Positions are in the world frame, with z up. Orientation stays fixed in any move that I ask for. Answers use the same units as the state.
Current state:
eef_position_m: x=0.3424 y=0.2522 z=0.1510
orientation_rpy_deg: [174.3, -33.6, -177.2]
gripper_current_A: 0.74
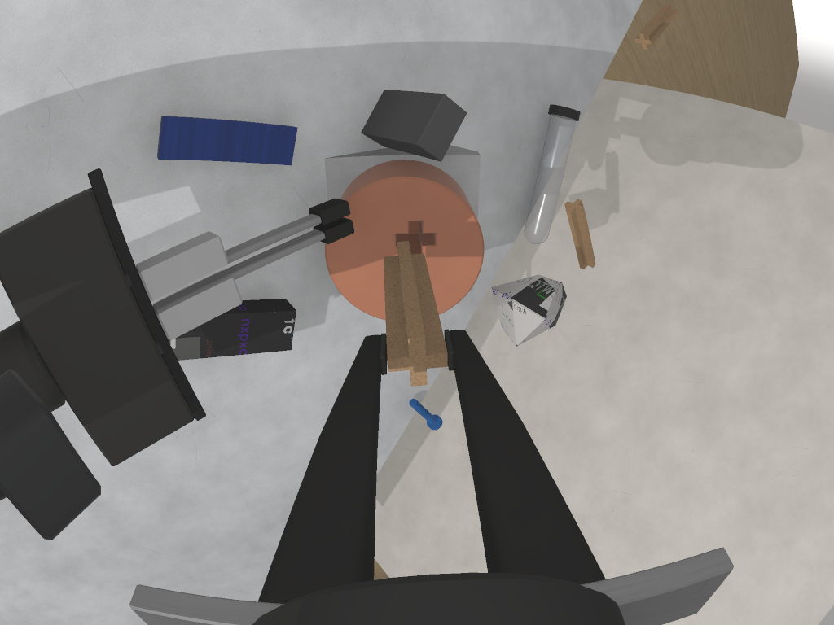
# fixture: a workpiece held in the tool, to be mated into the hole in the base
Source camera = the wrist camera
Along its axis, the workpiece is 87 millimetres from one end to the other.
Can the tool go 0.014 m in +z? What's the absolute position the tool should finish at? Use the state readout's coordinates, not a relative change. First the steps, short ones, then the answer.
Now at x=0.3424 y=0.2522 z=0.1510
Move by x=0.0000 y=0.0000 z=0.0140
x: 0.3424 + 0.0000 = 0.3424
y: 0.2522 + 0.0000 = 0.2522
z: 0.1510 + 0.0140 = 0.1650
Final answer: x=0.3424 y=0.2522 z=0.1650
